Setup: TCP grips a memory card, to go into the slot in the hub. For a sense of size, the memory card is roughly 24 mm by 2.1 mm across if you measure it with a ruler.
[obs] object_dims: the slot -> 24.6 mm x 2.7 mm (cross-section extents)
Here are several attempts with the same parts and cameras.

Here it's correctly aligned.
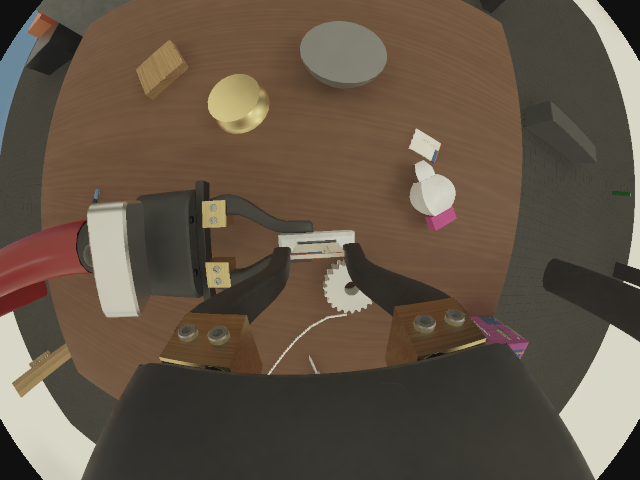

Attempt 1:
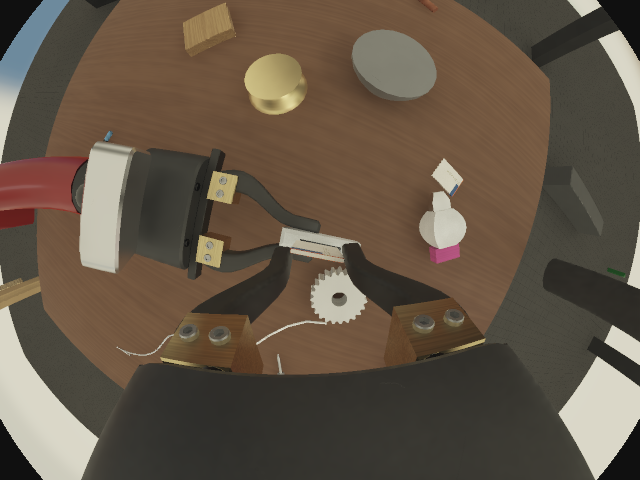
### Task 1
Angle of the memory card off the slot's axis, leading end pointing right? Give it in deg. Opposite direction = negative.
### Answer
0
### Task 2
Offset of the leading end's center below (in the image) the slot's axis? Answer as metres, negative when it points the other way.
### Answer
0.000
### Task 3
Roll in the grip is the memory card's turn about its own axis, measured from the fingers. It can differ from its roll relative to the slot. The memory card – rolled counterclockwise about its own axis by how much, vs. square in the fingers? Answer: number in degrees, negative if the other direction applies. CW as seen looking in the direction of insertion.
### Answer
-14
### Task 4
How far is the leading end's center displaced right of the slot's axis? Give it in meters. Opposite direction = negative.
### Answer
-0.002
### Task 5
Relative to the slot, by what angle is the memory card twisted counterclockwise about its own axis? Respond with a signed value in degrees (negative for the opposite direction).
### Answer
1
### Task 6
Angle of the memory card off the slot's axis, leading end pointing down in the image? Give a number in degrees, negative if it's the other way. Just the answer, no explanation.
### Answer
0
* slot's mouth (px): [320, 245]
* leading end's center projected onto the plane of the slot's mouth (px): [316, 244]

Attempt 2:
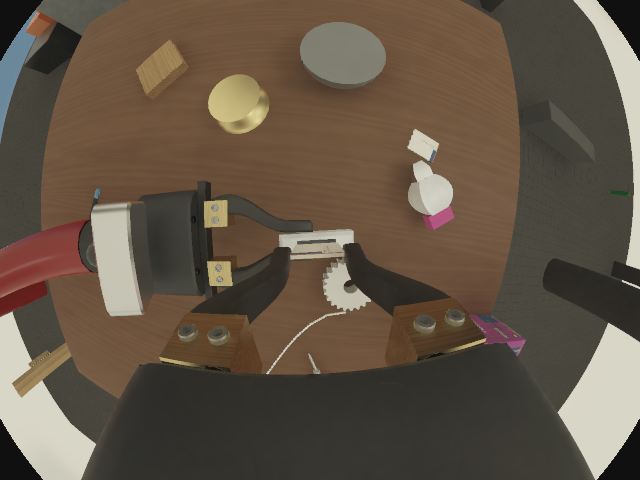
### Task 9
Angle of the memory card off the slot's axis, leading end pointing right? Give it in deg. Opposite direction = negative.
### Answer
0
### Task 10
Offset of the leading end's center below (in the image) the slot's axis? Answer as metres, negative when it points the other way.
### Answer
0.000
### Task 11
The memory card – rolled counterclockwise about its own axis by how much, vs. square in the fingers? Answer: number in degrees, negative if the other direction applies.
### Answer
0
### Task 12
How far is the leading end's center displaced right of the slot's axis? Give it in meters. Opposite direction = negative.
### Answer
0.000
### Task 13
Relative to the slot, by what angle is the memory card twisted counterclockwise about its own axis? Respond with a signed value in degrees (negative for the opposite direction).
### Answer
0
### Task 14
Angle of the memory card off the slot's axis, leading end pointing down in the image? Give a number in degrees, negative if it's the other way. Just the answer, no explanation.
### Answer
0
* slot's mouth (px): [316, 242]
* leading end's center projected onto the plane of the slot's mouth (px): [316, 242]

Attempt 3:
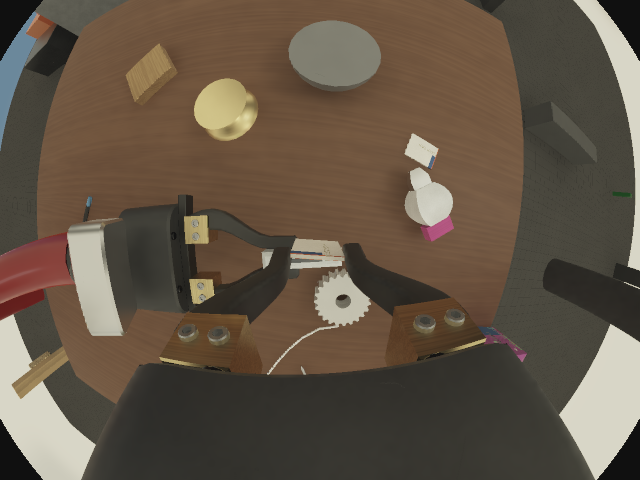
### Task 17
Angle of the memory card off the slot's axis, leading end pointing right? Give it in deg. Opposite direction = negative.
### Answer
0
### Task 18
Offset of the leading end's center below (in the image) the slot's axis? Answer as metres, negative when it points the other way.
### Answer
-0.011
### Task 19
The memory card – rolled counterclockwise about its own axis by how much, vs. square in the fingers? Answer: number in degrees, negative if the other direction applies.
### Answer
-7
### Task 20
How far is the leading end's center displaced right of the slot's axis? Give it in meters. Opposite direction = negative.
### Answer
0.009
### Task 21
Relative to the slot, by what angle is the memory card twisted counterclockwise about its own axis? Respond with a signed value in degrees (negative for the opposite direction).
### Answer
-7
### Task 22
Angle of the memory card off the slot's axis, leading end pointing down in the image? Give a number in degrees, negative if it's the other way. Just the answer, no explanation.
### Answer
-5
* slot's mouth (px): [301, 260]
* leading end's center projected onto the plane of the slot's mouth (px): [316, 241]
